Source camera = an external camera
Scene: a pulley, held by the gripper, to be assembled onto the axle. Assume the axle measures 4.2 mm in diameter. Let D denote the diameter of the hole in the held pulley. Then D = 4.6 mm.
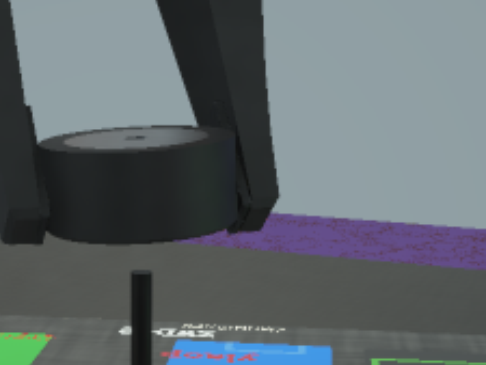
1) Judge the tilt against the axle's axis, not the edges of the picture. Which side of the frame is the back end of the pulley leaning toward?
Left
